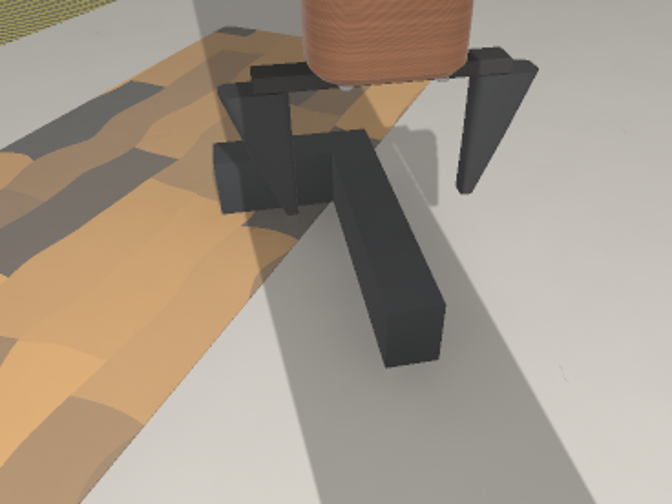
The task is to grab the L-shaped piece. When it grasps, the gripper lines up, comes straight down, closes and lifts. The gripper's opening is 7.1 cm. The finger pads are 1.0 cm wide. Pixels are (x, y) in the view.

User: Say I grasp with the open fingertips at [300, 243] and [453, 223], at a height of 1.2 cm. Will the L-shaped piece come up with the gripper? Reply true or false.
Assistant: true
